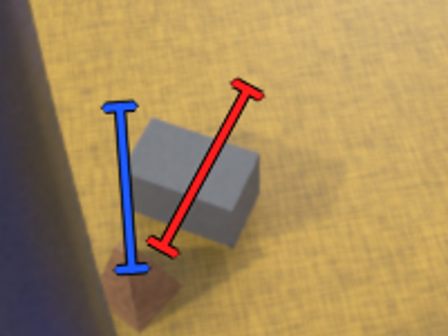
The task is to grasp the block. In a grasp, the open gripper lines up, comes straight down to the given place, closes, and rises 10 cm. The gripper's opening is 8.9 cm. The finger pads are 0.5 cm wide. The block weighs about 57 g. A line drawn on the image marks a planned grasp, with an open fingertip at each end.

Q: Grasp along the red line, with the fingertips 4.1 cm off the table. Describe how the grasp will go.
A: The fingers miss it, and close on air.
